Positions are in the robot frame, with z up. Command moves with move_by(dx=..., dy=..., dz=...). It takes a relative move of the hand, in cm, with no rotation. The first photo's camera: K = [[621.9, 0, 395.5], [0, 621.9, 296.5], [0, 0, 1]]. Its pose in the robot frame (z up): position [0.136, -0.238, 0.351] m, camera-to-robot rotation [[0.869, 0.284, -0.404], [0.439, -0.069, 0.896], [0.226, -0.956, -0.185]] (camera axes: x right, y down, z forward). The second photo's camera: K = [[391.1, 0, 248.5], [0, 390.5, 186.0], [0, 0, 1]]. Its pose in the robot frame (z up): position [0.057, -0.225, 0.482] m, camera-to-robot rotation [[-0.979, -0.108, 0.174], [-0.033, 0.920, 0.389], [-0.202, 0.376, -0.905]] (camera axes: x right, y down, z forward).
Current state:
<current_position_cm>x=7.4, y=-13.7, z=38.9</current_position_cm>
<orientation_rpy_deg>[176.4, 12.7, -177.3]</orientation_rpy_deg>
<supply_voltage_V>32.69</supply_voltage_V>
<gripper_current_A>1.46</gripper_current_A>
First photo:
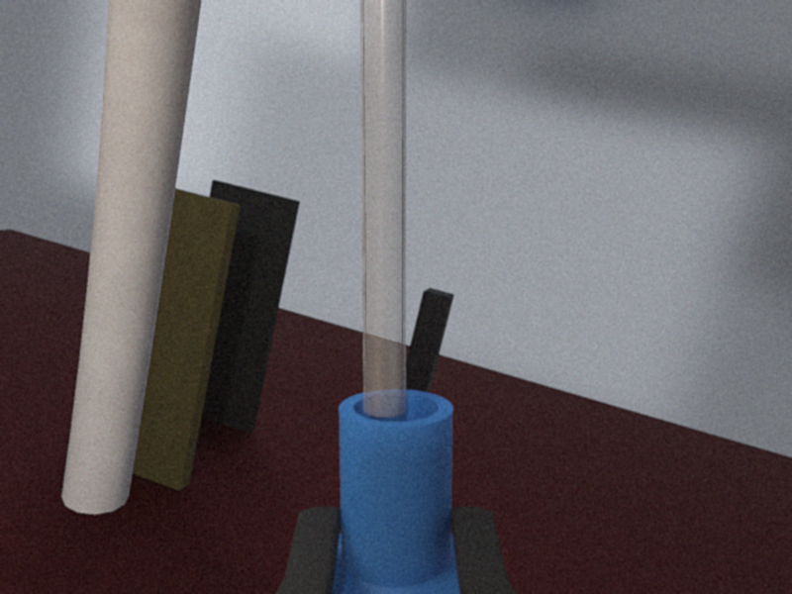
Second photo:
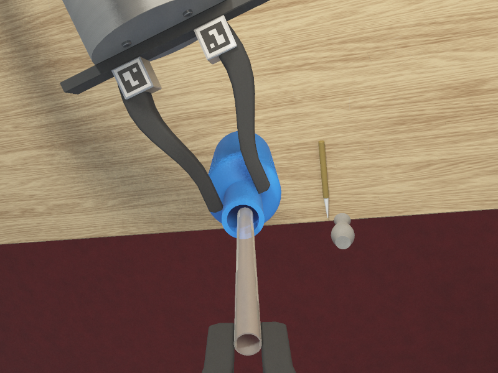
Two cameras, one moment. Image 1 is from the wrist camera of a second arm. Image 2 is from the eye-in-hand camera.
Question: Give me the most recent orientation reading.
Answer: [176.4, 12.7, -177.3]

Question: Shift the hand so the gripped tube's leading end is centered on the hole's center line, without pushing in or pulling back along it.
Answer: move_by(dx=0.1, dy=0.3, dz=0.0)
